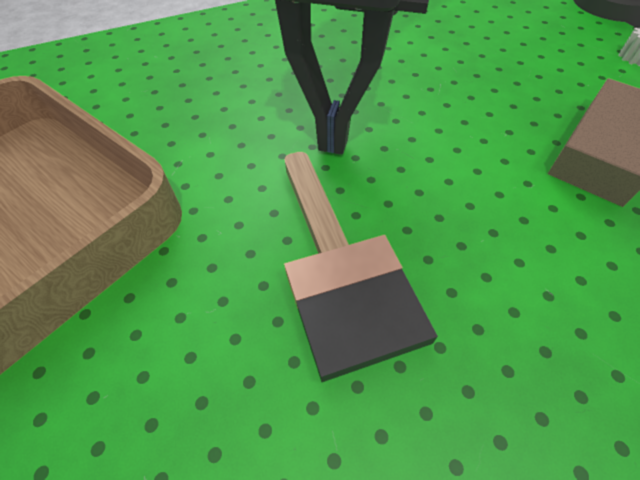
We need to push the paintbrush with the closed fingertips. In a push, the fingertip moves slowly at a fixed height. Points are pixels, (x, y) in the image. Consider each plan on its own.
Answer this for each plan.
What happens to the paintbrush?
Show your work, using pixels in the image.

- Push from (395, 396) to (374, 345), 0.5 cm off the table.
Center of mass: (340, 266)
The line of the push goes through the center of mass.
That leaves almost no lever to turn it.
Answer: It slides along with almost no turn.

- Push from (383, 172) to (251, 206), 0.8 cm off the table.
Center of mass: (340, 266)
Looking along the push, its line passes 6.5 cm right of the center of mass.
Pushing on the right turns it counterclockwise.
Answer: It slides, and turns counterclockwise by about 35° (seen from above).

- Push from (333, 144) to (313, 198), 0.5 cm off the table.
Center of mass: (340, 266)
Looking along the push, its line passes 3.2 cm right of the center of mass.
Pushing on the right turns it counterclockwise.
Answer: It slides, and turns counterclockwise by about 15° (seen from above).

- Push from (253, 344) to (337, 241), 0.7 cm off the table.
Center of mass: (340, 266)
Looking along the push, its line passes 1.2 cm left of the center of mass.
Pushing on the left turns it clockwise.
Answer: It slides, and turns clockwise by about 15° (seen from above).

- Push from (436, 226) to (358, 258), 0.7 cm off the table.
Center of mass: (340, 266)
The line of the push goes through the center of mass.
That leaves almost no lever to turn it.
Answer: It slides along with almost no turn.

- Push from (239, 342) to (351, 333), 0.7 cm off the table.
Center of mass: (340, 266)
Looking along the push, its line passes 4.4 cm right of the center of mass.
Pushing on the right turns it counterclockwise.
Answer: It slides, and turns counterclockwise by about 20° (seen from above).
